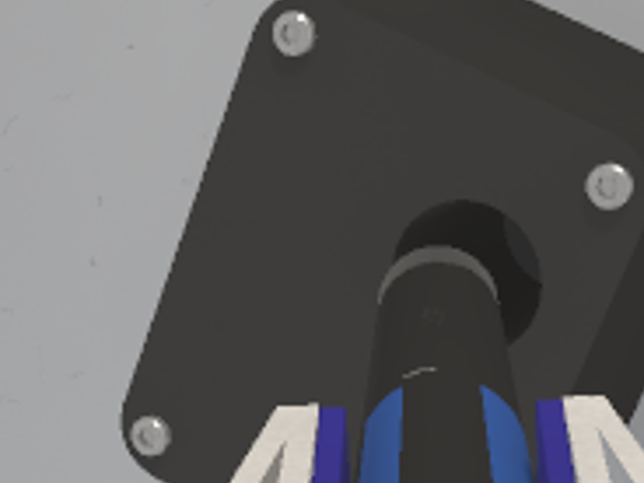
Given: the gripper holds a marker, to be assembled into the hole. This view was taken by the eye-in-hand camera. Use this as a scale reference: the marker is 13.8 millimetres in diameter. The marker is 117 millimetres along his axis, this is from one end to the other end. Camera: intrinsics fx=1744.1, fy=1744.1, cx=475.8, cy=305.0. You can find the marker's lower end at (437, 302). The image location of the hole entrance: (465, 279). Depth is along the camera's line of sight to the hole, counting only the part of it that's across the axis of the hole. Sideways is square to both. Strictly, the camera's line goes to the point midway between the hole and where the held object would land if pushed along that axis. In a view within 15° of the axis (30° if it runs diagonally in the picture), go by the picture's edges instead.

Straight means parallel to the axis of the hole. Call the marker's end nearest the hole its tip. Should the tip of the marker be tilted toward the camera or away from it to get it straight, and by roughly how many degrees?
Toward the camera, 19.0°
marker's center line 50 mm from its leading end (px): (441, 417)
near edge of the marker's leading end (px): (480, 276)
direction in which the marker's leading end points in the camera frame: [-0.03, -0.20, 0.98]
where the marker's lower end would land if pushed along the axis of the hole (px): (466, 287)
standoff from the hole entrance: 9 mm
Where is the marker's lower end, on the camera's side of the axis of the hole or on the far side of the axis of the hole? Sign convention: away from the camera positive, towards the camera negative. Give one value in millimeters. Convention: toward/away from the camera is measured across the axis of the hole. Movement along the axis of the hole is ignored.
0
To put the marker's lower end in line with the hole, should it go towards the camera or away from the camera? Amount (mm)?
0 mm
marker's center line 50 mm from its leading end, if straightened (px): (236, 411)
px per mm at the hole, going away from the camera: 7.6
